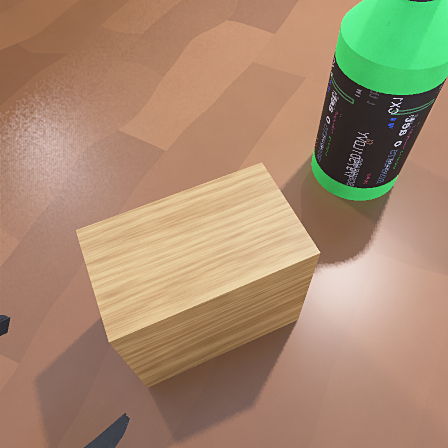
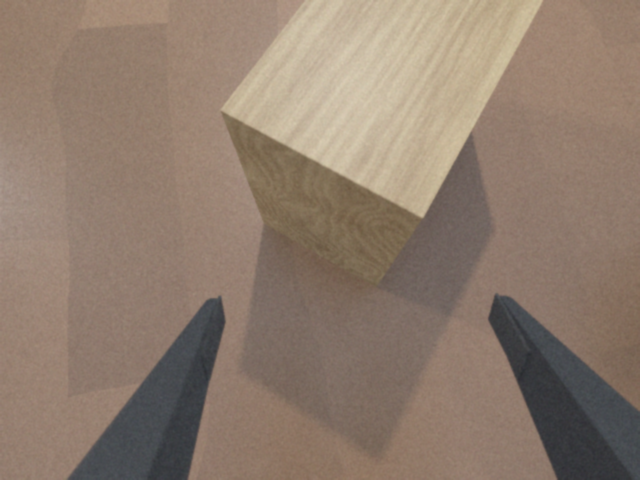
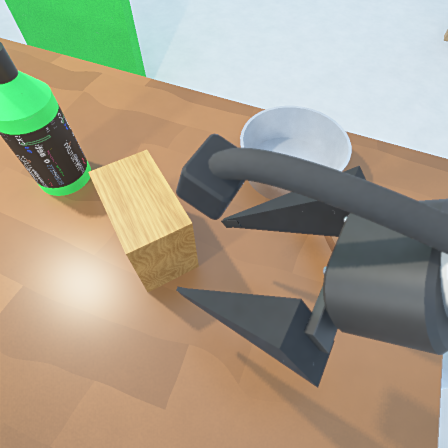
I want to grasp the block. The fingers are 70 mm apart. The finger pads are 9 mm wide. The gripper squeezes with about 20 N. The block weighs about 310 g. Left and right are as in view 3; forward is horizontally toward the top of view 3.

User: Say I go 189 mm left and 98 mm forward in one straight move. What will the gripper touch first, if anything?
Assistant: The block
